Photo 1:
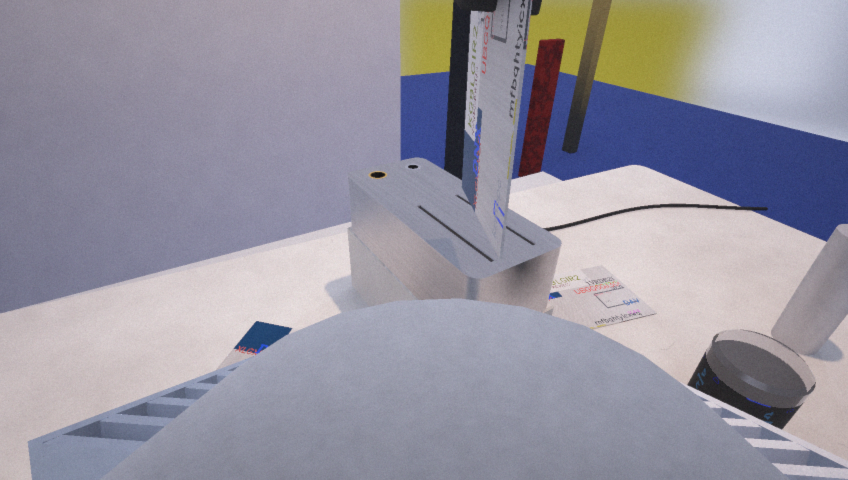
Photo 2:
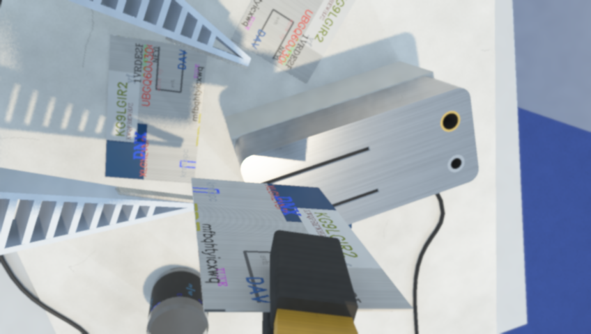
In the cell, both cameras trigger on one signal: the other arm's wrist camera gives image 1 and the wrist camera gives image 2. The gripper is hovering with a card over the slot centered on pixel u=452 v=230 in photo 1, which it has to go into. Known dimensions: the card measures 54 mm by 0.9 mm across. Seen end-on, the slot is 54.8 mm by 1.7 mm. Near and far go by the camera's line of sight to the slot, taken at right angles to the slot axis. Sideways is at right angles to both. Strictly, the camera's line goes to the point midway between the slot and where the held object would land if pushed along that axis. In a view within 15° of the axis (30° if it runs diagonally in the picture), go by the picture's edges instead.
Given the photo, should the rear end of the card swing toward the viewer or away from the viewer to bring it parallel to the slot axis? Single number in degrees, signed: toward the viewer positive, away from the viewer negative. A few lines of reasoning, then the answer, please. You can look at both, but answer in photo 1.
If it were straight, the card would be seen about 61° from end-on
It's seen about 63° from end-on
Its rear end leans 63 - 61 = 2° away from the viewer, so its tip points toward the viewer
Answer: 2
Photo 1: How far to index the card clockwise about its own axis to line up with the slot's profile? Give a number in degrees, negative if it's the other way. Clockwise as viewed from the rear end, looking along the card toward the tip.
-26
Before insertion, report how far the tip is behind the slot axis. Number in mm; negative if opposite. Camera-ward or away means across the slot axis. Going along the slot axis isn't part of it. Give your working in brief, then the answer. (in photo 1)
Photo 1: tip at [478, 218], slot at [452, 230]
Photo 2: tip at [257, 183], slot at [316, 166]
Let g be the gap along the axis, d the offset away from photo 1's camera, and s the offset to the right in photo 1
s ≈ 10.1 mm
In photo 1 it looks 5.0 mm out along the axis: 0.86 g + 0.51 d - 0.02 s = 5.0
In photo 2 it looks -8.6 mm out along the axis: 0.42 g + 0.78 d + 0.46 s = -8.6
Solving: g = 23.7 mm, d = -29.7 mm
Answer: -29.7
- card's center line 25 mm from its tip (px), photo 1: [484, 150]
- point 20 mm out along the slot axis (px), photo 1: [455, 190]
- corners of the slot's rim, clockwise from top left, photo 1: [418, 206], [421, 205], [493, 259], [490, 260]
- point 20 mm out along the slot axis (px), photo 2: [327, 182]
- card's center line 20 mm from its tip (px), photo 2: [266, 202]
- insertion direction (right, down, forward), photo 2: [-0.21, -0.34, 0.92]
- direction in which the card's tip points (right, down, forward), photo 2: [-0.24, -0.33, 0.91]
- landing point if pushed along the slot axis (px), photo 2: [250, 164]
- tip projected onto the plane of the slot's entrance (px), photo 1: [472, 272]
